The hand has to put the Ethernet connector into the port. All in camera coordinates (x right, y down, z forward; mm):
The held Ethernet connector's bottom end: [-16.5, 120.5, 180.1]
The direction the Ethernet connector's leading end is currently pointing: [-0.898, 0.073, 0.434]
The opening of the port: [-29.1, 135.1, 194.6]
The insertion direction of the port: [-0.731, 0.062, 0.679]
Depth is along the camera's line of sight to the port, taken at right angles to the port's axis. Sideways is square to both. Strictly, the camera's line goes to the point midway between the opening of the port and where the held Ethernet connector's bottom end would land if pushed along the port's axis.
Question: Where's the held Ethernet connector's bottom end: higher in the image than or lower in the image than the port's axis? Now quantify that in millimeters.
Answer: 8.2 mm higher

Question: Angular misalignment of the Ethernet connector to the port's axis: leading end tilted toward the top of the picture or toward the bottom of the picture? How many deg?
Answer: 12° down

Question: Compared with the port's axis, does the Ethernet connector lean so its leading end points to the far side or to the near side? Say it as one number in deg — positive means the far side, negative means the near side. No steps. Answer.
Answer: -12

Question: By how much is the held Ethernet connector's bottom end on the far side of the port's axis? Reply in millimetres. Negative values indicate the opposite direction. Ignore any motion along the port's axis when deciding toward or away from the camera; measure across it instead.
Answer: -10.8
